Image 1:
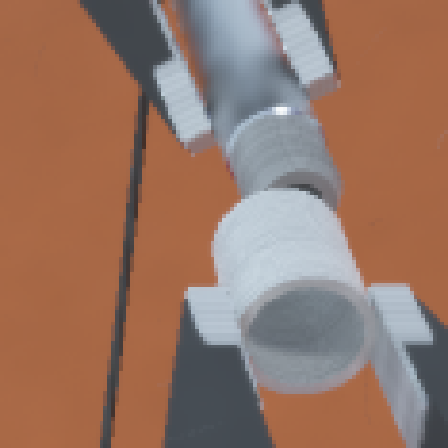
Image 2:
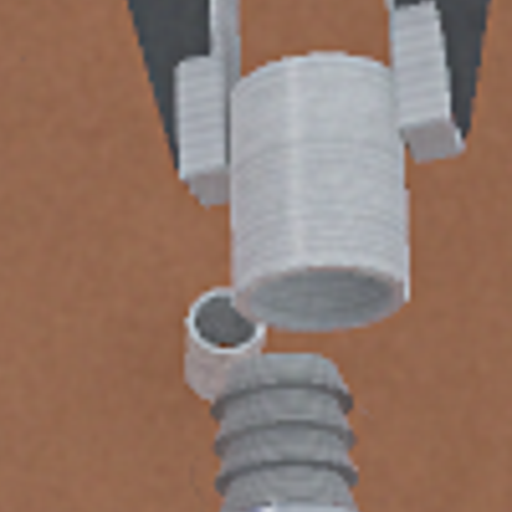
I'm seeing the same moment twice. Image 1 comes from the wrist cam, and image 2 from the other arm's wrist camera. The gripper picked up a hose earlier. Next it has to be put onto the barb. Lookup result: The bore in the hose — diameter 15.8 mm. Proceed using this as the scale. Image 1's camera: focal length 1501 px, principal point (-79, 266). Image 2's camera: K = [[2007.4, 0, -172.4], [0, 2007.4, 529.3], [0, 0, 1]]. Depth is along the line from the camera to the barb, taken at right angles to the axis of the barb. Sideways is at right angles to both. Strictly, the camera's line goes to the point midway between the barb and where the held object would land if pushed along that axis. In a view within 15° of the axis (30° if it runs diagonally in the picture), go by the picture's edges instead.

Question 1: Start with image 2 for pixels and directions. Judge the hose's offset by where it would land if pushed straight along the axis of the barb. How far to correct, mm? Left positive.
5 mm
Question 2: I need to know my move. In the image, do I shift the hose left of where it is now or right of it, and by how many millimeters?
Left of it, 5 mm
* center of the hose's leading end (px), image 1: (277, 244)
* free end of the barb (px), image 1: (297, 205)
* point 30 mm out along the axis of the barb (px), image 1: (340, 309)
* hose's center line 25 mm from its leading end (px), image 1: (305, 336)
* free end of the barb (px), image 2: (279, 373)
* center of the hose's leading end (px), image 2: (320, 300)
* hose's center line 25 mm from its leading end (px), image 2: (314, 99)
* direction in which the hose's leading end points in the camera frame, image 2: [-0.04, 0.96, -0.29]
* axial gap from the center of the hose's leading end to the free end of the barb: 9 mm
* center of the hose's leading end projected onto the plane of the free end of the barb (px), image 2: (325, 372)
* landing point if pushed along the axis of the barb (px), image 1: (266, 216)
